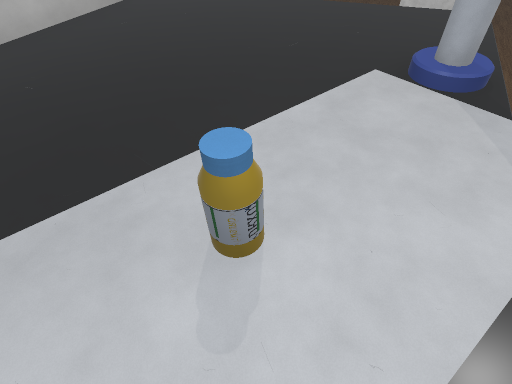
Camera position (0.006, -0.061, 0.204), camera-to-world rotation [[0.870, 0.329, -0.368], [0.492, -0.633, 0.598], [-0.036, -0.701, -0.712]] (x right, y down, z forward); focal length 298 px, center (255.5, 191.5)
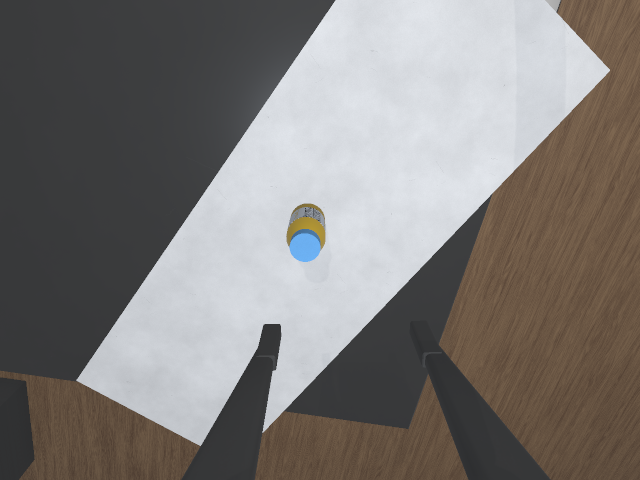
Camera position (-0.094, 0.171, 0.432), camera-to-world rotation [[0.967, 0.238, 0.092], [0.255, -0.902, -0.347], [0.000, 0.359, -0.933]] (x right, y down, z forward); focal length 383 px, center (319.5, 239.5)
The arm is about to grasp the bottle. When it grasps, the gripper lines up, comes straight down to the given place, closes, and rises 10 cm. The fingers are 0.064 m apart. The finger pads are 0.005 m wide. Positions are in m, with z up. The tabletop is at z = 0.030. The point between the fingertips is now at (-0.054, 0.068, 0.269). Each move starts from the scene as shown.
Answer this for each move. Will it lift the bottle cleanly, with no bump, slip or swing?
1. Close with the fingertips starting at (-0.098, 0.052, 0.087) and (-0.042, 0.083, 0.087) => No.
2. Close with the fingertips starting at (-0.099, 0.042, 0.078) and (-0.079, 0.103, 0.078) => No.
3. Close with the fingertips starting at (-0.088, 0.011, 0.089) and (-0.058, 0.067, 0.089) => Yes.
